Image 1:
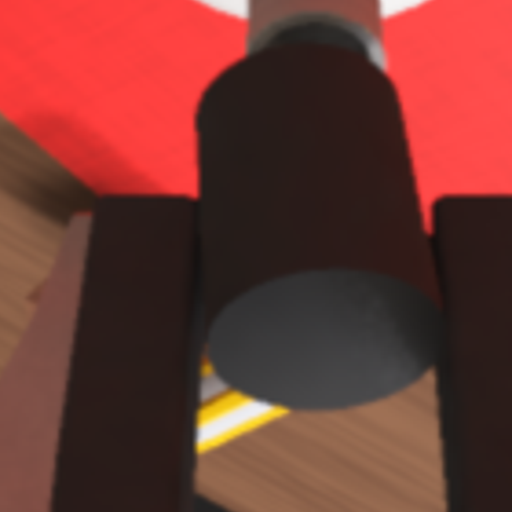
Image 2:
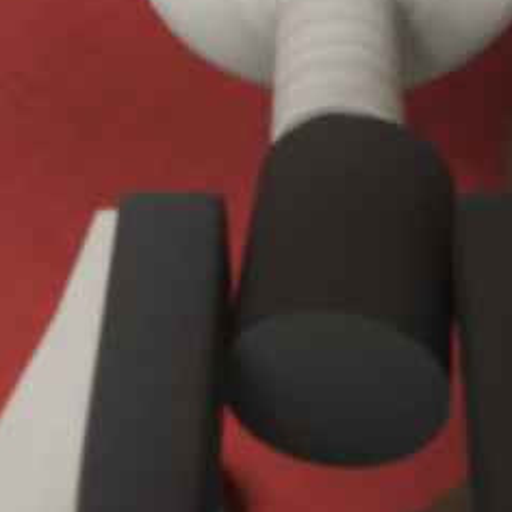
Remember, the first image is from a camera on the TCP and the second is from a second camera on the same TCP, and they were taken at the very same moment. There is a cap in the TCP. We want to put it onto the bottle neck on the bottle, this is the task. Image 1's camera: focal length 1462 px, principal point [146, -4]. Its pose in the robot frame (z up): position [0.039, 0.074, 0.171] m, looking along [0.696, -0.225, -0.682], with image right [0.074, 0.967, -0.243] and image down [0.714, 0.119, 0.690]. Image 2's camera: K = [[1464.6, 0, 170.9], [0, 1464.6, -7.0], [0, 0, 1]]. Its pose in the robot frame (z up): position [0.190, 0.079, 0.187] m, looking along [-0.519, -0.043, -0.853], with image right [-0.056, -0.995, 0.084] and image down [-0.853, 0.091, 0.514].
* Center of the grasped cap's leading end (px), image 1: [297, 114]
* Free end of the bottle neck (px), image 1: [314, 66]
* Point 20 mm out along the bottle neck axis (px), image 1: [317, 273]
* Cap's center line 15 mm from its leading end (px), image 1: [318, 282]
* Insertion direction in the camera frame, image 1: [0.08, -0.62, 0.78]
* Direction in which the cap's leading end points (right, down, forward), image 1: [-0.01, -0.66, 0.75]
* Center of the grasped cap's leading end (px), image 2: [356, 189]
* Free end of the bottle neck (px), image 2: [338, 153]
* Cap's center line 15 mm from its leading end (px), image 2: [339, 338]
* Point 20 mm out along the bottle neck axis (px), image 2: [340, 360]
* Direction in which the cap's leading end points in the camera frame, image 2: [0.18, -0.56, 0.81]
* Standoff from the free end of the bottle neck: 4.5 mm
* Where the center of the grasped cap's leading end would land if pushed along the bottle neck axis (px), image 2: [355, 147]
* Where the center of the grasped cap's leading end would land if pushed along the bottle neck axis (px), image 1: [297, 73]
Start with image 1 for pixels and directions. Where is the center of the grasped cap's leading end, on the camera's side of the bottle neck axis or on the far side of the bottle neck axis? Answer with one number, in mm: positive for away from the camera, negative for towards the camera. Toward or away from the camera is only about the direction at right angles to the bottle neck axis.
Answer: 0.6
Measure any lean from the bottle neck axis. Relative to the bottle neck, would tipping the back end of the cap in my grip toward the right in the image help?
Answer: No
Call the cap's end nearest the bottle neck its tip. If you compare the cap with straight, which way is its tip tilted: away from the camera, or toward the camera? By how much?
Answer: Toward the camera, 4 degrees
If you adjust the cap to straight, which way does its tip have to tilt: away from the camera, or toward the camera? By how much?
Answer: Away from the camera, 4 degrees
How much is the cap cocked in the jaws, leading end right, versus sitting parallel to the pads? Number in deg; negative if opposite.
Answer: -5
